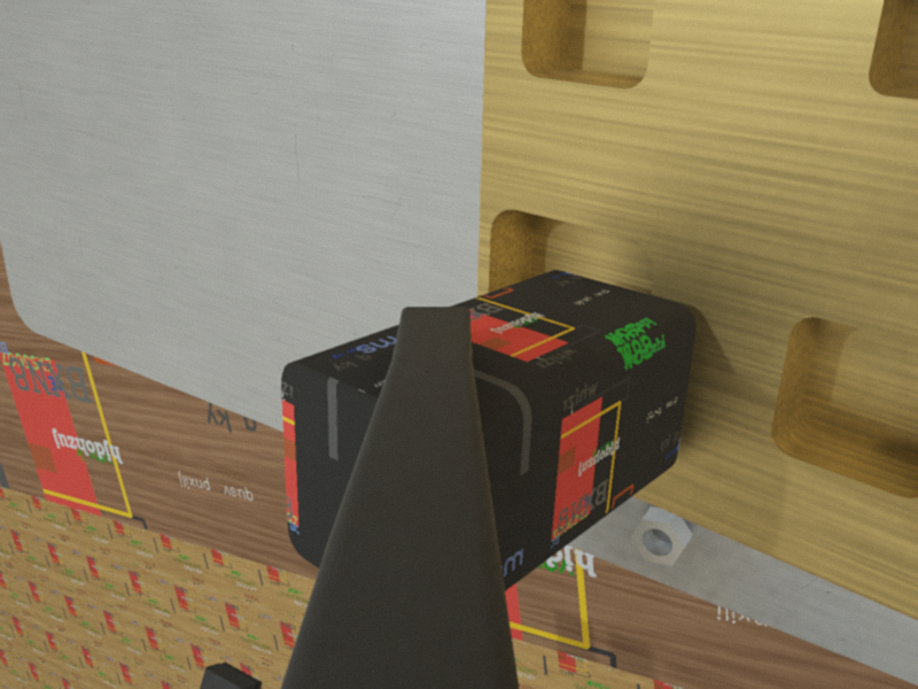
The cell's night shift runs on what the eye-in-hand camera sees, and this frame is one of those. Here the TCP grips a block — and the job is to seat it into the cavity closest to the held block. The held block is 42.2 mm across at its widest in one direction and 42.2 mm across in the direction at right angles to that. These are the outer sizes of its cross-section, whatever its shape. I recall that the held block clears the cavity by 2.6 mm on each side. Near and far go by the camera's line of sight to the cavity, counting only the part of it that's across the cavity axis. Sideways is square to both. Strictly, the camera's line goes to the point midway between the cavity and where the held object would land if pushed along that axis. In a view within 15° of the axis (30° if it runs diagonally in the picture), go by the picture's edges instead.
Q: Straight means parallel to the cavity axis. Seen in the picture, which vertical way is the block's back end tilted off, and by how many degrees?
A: Up, 3°
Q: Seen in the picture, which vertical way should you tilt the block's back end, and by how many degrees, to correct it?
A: Down, 3°
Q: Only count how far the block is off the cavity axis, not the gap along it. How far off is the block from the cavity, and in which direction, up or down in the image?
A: 17.3 mm down
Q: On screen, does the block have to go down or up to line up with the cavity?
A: Up
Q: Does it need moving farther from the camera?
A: Yes.
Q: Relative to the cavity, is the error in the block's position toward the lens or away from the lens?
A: Toward the lens
